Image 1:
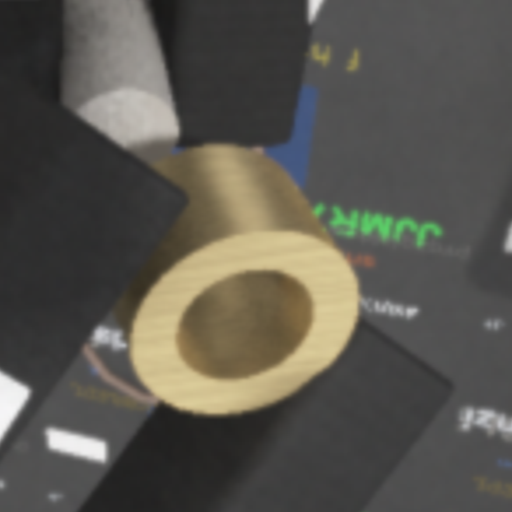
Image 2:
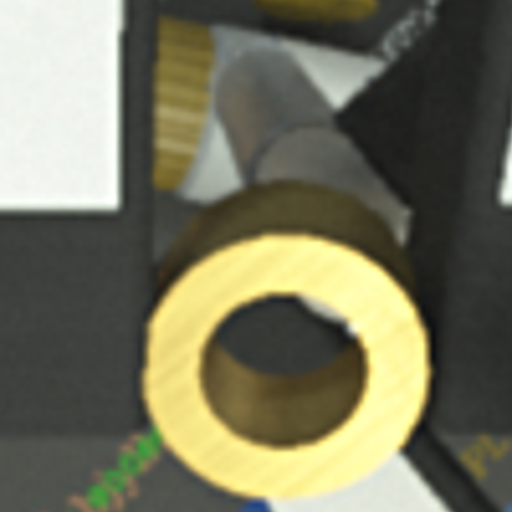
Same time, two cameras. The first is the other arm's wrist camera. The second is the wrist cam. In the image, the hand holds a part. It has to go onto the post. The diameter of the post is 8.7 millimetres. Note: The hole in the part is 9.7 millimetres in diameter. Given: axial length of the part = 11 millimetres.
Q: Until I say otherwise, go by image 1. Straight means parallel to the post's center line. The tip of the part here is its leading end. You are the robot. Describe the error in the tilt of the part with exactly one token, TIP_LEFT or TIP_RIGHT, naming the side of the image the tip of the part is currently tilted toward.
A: TIP_LEFT

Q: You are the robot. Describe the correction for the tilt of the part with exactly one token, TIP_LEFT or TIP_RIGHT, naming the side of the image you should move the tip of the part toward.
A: TIP_RIGHT

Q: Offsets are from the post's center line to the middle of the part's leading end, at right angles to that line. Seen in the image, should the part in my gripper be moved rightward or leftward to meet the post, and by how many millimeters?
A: Leftward, 4.1 mm

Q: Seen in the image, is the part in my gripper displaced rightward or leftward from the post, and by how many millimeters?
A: Rightward, 4.1 mm

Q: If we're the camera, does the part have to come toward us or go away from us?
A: toward us

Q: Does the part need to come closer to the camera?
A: Yes.

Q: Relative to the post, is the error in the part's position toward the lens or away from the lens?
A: Away from the lens
